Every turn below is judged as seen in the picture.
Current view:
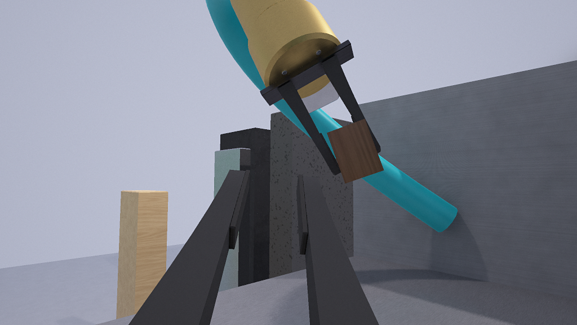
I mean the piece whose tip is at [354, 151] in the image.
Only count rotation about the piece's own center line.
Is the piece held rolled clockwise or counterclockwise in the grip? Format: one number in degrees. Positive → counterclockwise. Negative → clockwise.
-8
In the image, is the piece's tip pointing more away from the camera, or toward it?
Toward
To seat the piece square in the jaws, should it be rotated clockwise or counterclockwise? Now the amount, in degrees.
Counterclockwise, 8°
